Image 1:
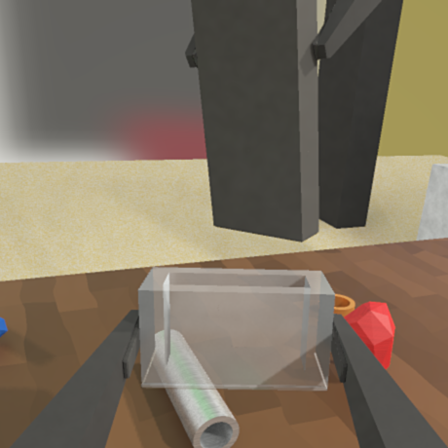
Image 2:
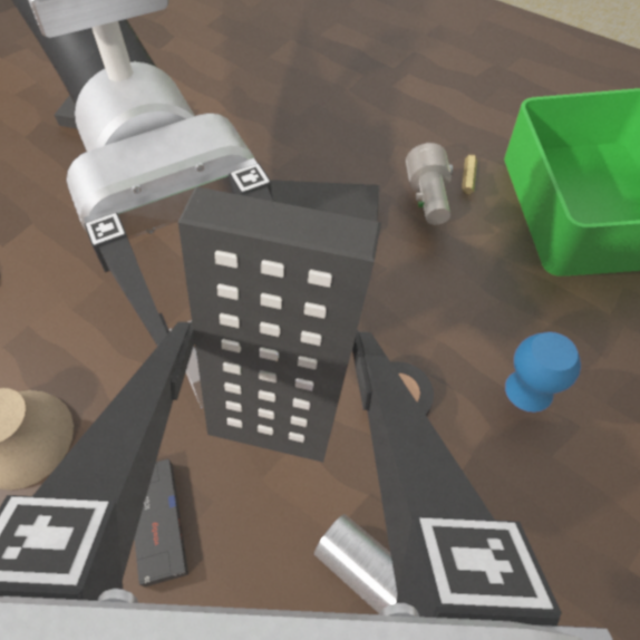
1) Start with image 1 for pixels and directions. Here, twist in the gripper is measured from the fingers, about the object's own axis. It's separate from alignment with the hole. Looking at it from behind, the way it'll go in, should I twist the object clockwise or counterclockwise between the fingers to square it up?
counterclockwise
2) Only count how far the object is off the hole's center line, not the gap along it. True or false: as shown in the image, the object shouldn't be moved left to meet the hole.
False
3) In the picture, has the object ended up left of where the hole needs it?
No
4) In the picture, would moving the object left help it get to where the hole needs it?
Yes
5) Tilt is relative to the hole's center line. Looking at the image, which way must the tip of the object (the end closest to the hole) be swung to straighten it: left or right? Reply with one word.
left
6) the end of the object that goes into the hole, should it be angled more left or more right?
left
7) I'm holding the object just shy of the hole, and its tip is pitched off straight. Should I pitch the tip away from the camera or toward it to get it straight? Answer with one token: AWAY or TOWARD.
TOWARD
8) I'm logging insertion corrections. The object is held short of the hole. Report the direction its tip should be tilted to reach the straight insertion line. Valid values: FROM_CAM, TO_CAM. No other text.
TO_CAM
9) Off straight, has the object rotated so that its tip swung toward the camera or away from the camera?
Away from the camera
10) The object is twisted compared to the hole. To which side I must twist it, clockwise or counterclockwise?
Counterclockwise
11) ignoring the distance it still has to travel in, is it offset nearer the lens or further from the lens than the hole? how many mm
further from the lens, 47.1 mm
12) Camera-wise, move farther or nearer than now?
Nearer
